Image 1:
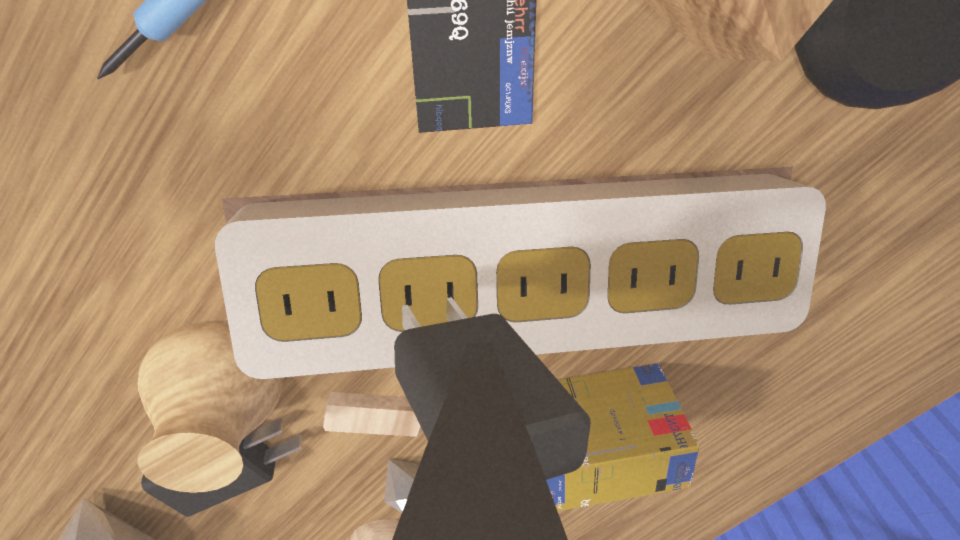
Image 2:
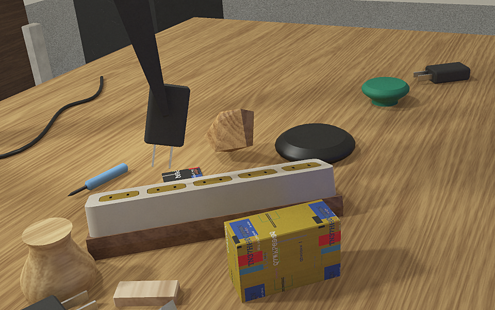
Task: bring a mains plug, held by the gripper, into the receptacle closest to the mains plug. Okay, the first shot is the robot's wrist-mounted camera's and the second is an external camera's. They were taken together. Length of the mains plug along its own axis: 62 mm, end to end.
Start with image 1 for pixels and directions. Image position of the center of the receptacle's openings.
[429, 293]
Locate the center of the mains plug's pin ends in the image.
[426, 311]
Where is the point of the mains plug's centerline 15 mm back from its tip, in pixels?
[445, 338]
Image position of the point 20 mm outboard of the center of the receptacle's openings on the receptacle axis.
[433, 320]
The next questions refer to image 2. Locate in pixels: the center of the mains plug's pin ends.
[161, 166]
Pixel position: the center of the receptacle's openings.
[166, 188]
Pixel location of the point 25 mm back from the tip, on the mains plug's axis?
[164, 134]
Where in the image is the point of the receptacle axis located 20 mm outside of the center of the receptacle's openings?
[162, 162]
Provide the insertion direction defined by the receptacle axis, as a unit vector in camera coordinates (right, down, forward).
[0.13, 0.98, 0.15]
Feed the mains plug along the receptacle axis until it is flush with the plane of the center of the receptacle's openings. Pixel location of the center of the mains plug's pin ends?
[164, 188]
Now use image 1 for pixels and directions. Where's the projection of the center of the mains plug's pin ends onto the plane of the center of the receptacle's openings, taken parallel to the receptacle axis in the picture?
[423, 289]
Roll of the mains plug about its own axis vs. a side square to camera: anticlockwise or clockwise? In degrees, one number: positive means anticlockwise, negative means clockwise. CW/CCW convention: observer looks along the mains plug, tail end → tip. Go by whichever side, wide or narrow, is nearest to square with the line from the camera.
-28
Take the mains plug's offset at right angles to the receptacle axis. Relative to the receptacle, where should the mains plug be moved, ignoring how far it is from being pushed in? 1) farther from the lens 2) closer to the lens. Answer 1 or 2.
1
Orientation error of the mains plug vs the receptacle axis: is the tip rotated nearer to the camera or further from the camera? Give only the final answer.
nearer
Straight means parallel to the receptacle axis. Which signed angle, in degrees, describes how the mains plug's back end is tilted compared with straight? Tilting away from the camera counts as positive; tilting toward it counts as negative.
+9°
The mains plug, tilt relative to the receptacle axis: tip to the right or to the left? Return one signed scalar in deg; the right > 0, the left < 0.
-14
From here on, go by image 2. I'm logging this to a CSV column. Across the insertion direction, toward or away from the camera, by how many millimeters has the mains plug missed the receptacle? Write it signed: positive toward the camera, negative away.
-2
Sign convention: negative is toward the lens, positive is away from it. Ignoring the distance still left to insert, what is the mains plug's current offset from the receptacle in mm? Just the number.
2
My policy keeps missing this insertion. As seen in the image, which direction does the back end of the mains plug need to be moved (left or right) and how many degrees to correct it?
Left, 15 degrees
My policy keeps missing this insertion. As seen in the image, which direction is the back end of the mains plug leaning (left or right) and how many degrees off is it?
Right, 15 degrees
